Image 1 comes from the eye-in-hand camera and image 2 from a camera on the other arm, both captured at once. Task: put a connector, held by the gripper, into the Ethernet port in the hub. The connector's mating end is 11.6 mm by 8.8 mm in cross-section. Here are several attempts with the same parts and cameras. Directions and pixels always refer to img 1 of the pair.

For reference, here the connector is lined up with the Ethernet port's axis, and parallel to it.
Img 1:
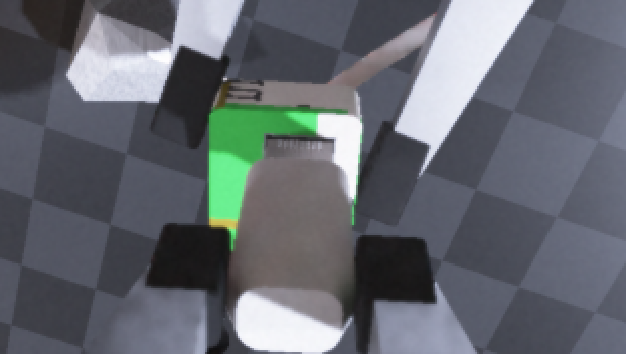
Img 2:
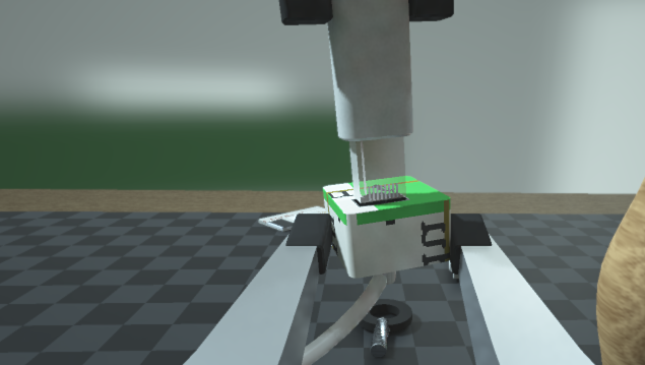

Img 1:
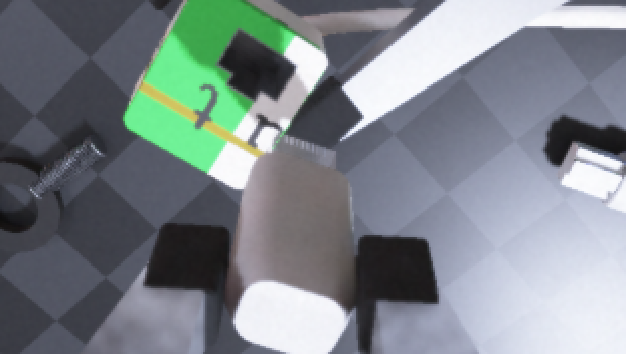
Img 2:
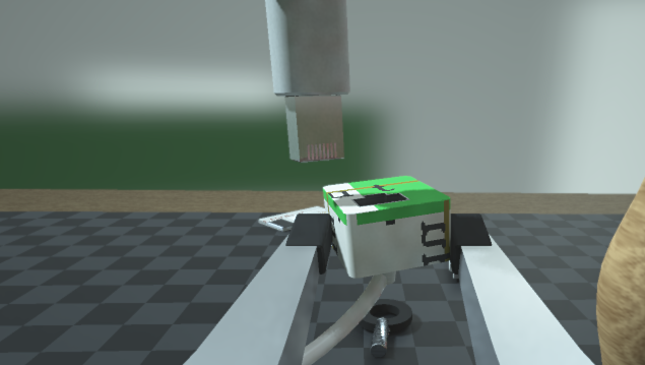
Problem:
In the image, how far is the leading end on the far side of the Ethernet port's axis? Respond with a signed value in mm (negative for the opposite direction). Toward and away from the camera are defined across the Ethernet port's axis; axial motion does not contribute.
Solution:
13.7
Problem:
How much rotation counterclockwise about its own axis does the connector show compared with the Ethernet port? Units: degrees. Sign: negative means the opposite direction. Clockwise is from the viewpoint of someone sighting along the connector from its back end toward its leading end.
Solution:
13.7
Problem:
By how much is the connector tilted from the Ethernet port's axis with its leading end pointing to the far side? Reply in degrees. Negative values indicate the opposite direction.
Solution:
0.4
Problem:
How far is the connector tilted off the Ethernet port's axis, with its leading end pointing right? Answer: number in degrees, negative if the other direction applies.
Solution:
3.2
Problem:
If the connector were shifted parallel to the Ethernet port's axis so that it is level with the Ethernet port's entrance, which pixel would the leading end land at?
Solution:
[297, 135]
